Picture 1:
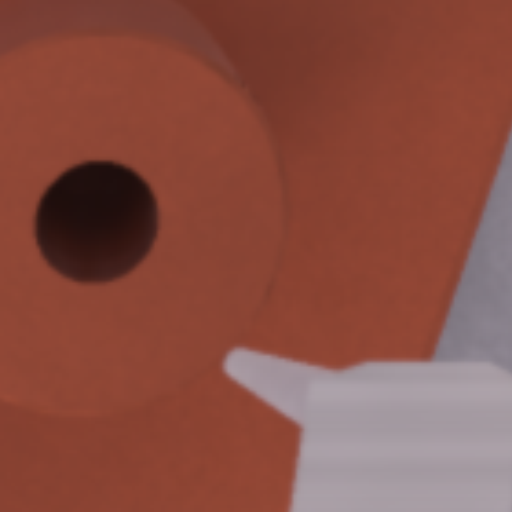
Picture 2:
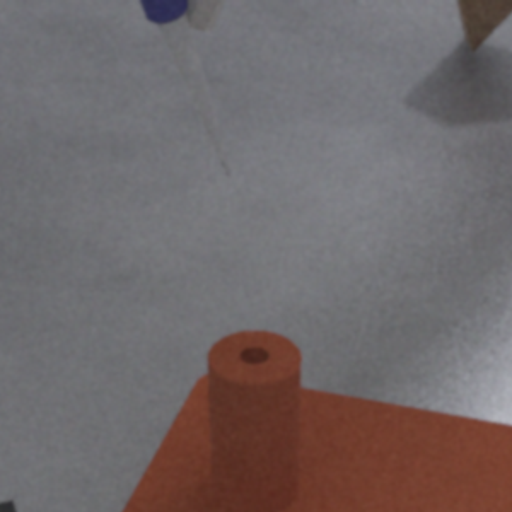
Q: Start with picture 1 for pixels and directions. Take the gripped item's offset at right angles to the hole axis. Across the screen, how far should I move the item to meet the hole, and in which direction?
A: 4.0 mm to the left
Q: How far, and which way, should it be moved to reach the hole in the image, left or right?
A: 4.0 mm left
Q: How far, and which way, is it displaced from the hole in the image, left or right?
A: 4.0 mm right
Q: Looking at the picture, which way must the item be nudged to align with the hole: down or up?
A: Down
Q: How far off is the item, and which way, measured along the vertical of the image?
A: 1.0 mm toward the top
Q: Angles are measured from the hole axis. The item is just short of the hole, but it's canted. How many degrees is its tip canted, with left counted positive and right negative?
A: +18°
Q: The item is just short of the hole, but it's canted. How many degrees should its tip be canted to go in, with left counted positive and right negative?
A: -18°
